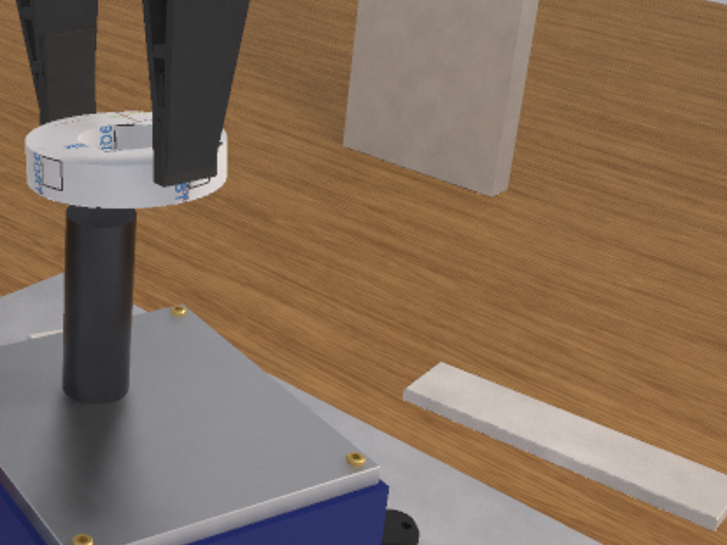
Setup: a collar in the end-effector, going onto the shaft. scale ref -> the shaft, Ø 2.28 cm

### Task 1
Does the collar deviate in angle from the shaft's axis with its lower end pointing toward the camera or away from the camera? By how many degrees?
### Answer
toward, 6°
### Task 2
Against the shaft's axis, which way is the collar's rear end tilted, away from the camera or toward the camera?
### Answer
away
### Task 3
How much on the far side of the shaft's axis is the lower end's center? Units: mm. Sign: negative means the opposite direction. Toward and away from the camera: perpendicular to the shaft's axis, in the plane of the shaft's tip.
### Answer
-5.8
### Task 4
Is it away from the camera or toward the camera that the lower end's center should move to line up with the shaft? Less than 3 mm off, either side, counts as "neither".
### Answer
away
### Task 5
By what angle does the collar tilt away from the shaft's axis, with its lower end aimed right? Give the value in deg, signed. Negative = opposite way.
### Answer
3
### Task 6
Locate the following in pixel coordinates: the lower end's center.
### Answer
(126, 177)
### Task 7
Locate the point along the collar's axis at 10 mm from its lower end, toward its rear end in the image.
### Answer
(125, 146)
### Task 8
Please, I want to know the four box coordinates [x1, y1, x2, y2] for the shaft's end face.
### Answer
[65, 198, 136, 227]
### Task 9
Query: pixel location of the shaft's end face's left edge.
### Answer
(65, 211)
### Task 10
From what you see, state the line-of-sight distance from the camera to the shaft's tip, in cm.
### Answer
42.5 cm
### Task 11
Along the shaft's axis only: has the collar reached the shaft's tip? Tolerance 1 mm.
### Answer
no
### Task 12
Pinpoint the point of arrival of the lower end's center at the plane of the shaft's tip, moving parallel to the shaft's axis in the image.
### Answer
(124, 221)
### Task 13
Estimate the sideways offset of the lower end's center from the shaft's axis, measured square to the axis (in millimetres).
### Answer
9.5 mm
